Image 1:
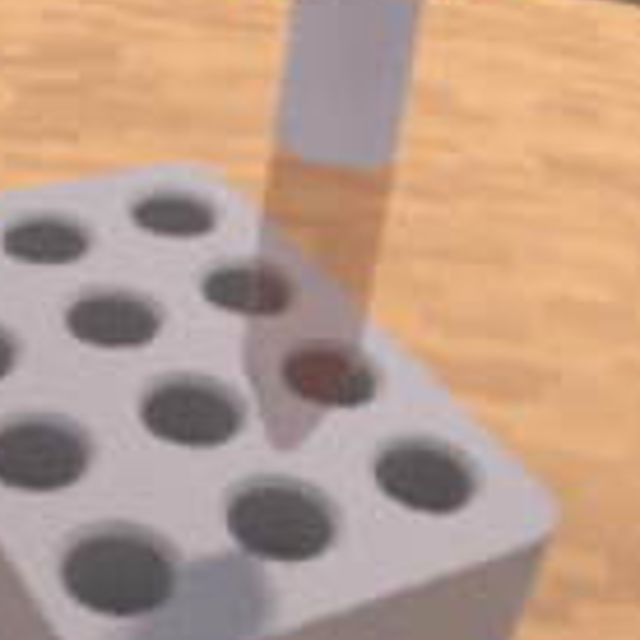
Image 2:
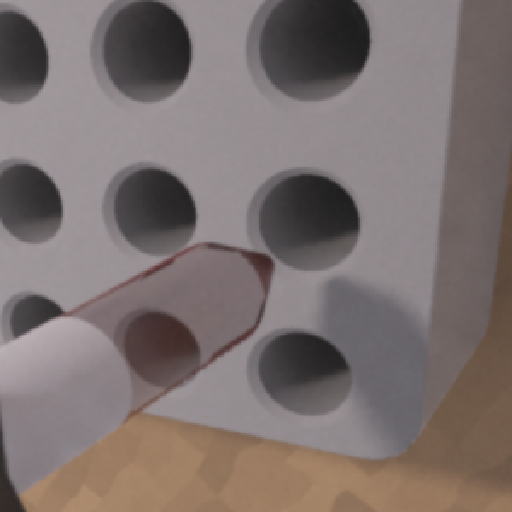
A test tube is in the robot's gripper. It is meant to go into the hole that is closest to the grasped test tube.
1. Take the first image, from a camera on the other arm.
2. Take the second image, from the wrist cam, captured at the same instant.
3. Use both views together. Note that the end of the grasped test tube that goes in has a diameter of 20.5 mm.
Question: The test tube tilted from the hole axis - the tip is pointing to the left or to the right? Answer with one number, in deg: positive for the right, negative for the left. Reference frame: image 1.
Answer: 2
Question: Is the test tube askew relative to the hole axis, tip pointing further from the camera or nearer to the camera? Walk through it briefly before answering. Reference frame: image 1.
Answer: If it were straight, the test tube would be seen about 51° from end-on
It's seen about 57° from end-on
Its back end leans 57 - 51 = 6° further from the camera, so its tip points nearer to the camera
=> Nearer
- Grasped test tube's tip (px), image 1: (283, 444)
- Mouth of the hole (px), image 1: (282, 516)
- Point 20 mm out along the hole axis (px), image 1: (299, 437)
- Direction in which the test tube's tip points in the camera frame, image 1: [-0.07, 0.78, 0.63]
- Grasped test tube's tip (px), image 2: (262, 265)
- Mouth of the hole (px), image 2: (304, 227)
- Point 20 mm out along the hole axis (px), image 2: (265, 261)
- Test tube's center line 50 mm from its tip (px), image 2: (115, 355)
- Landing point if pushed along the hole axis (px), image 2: (296, 235)
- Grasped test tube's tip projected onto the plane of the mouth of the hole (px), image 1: (269, 514)
